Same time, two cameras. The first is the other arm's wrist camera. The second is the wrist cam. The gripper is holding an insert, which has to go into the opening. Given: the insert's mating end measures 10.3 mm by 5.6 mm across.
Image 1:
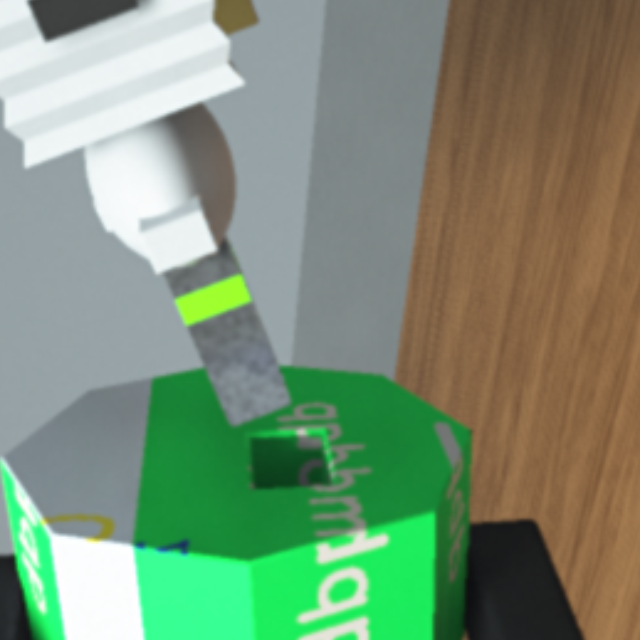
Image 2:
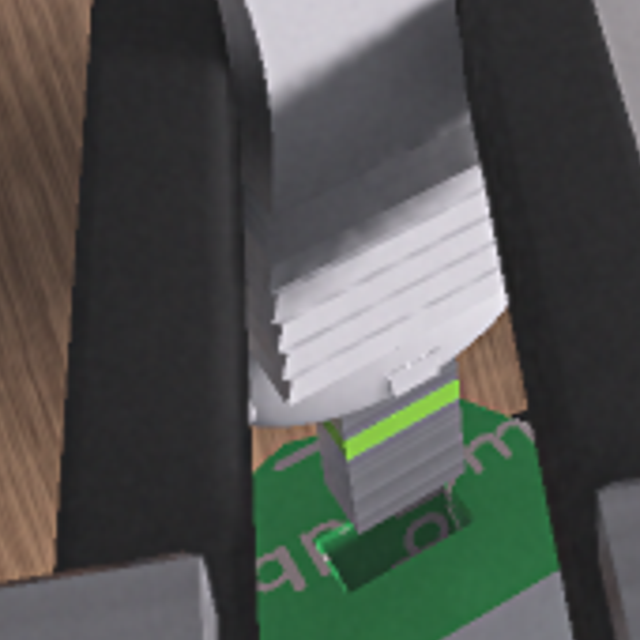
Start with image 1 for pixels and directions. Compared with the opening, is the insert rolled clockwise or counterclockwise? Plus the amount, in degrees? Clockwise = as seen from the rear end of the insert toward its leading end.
4 deg counterclockwise

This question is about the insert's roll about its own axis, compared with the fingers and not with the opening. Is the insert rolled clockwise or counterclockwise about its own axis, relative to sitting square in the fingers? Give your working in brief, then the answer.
Across its leading end, its midline runs from (227, 403) to (282, 382)
Square in the fingers, that would run from (228, 397) to (282, 387)
So it's rolled about 24° counterclockwise
=> Counterclockwise

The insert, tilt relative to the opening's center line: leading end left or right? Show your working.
Leading end at (255, 392)
30 mm back along its center line: (117, 63)
If it were straight, that would be at (235, 37)
The difference has a component of 117.8 px left
At about 13.0 px/mm, that's 117.8 / 13.0 = 9.1 mm
Its rear end leans asin(9.1 / 30) = 18° that way, so its leading end points right
=> Right

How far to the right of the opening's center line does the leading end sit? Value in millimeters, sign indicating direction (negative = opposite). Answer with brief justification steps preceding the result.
Leading end at (255, 392), opening at (289, 457)
Gap along the axis ≈ 7.1 mm
Pushed straight in, it lands at (259, 463)
Its miss has a component of 30.5 px left
Scale that way ≈ 10.68 px/mm
Offset = 30.5 / 10.68 = 2.9 mm
=> -2.9

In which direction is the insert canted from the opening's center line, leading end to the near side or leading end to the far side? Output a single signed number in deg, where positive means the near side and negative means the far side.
-4
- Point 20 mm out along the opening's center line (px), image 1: (280, 248)
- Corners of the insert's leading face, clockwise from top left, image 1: (222, 381), (275, 361), (290, 404), (233, 426)
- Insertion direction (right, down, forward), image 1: [0.01, 0.89, 0.45]
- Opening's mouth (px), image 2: (394, 530)
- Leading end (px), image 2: (395, 480)
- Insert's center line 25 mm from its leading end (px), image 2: (372, 281)
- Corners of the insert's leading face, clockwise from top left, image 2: (329, 486), (429, 429), (461, 474), (360, 533)
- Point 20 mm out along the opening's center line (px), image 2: (332, 345)
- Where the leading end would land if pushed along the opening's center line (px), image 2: (416, 544)

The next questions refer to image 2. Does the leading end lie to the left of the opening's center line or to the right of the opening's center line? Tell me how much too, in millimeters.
1.4 mm right

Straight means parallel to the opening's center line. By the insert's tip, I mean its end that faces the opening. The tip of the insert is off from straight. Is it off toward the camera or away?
away

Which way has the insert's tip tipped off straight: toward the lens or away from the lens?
Away from the lens, by 17°.
